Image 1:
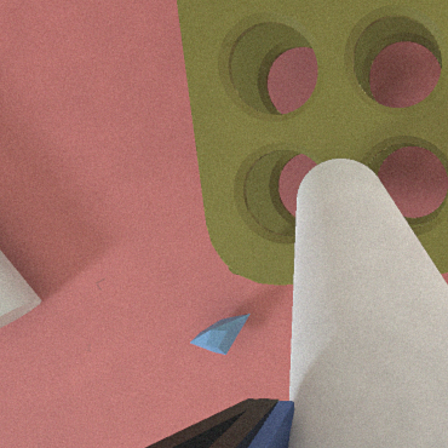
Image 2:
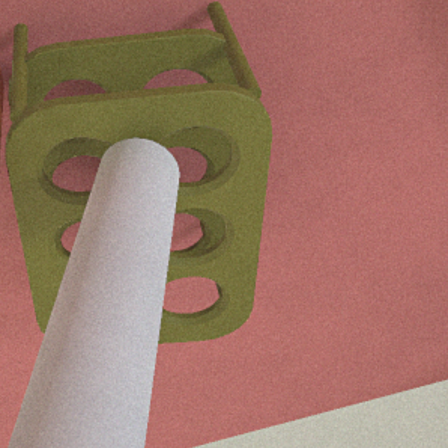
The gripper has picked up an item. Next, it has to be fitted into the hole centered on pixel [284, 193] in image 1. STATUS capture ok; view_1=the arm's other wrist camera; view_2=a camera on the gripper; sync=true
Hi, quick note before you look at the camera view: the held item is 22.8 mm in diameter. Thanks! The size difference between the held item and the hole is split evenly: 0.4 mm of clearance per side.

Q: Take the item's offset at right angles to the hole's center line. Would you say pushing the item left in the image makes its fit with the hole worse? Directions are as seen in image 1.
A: No
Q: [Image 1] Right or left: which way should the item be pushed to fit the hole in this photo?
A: It should be pushed to the left.
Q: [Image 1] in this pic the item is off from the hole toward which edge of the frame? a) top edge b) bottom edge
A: b
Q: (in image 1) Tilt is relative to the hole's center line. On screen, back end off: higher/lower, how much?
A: Lower, 10°
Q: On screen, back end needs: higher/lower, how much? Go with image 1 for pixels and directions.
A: Higher, 10°
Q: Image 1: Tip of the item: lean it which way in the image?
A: Right
